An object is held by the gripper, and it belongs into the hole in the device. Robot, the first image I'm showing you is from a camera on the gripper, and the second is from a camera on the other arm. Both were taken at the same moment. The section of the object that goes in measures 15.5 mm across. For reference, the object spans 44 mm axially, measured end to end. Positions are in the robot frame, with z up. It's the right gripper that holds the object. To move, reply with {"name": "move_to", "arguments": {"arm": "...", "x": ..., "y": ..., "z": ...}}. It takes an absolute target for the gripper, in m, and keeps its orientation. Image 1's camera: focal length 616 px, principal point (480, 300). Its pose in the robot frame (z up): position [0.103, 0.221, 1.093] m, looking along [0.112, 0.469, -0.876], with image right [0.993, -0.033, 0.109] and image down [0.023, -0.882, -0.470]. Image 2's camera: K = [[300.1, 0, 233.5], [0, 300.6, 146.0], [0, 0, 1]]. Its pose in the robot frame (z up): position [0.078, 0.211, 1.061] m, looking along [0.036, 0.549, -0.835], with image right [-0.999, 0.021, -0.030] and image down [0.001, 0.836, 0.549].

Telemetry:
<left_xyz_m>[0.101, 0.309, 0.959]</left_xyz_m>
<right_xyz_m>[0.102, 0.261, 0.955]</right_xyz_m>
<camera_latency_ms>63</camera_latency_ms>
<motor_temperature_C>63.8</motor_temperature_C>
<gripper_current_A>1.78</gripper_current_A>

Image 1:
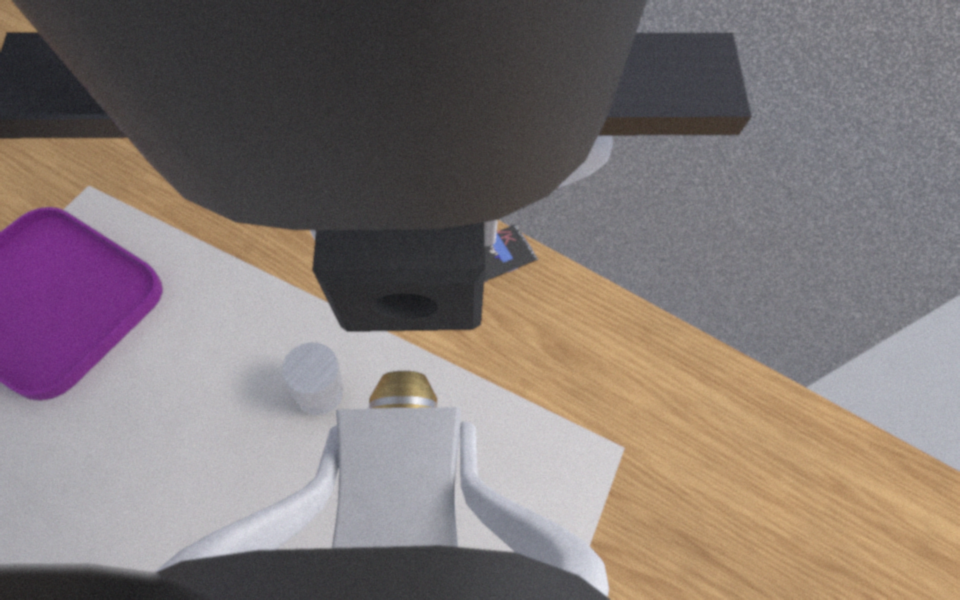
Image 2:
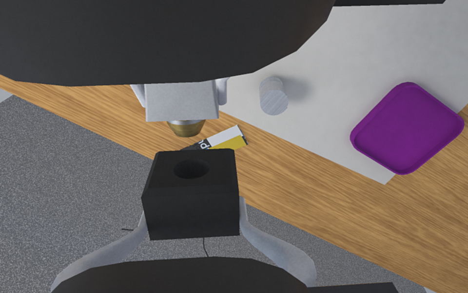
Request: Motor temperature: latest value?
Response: 63.8 C
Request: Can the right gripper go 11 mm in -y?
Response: {"name": "move_to", "arguments": {"arm": "right", "x": 0.102, "y": 0.250, "z": 0.955}}
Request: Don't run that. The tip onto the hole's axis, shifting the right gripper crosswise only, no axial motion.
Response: {"name": "move_to", "arguments": {"arm": "right", "x": 0.102, "y": 0.261, "z": 0.955}}
